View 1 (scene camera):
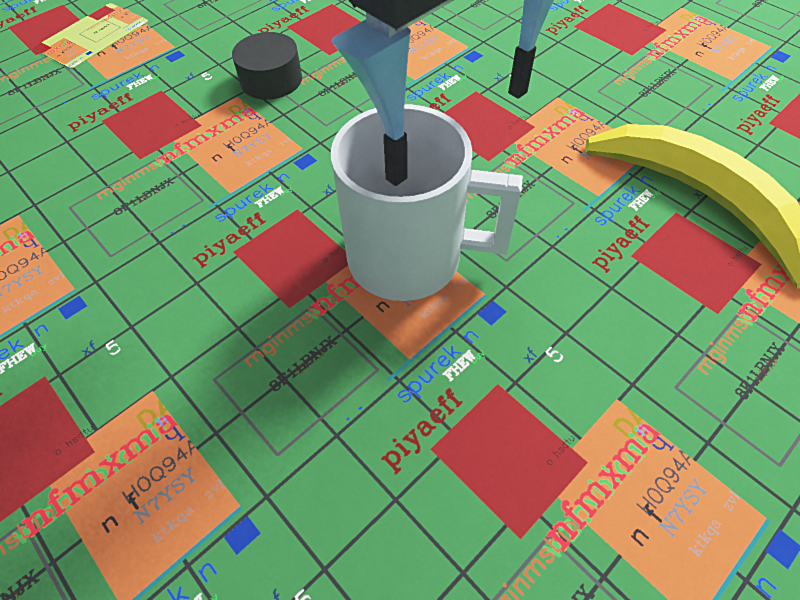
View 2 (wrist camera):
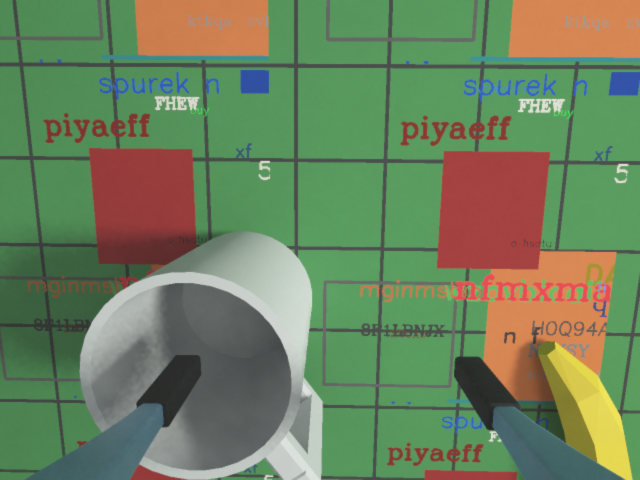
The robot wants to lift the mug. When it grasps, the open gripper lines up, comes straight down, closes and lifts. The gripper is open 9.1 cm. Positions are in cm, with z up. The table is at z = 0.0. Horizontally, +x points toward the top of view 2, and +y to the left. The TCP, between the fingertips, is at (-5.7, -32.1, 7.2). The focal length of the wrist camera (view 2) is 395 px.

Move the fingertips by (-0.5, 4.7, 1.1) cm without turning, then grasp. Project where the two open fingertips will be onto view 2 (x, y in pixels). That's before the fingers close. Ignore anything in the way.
(53, 392) and (321, 394)

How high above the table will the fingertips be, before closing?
8.3 cm

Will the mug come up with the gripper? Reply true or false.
true

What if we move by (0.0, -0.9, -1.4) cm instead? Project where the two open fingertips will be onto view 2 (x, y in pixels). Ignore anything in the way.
(234, 348) and (465, 349)

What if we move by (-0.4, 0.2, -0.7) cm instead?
(203, 366) and (442, 367)
